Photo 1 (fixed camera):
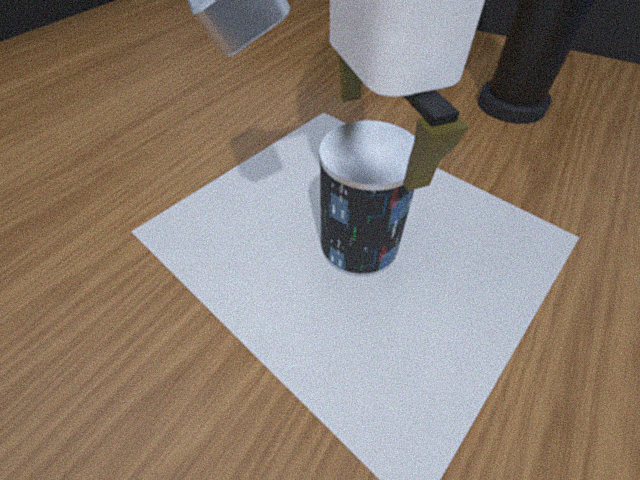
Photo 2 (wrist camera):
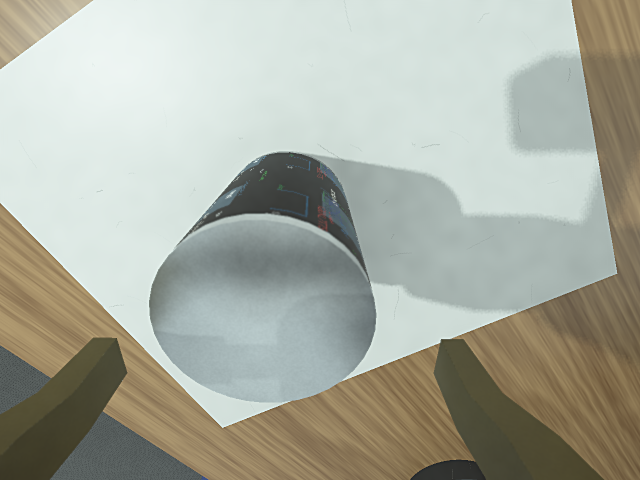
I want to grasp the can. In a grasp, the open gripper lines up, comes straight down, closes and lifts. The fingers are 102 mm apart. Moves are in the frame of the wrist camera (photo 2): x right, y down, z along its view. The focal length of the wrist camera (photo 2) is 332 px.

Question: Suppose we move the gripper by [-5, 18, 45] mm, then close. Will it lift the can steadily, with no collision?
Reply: No.

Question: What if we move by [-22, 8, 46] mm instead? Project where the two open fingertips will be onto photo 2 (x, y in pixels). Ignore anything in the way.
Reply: [133, 339] and [354, 340]

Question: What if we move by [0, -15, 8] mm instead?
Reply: [135, 305] and [429, 306]
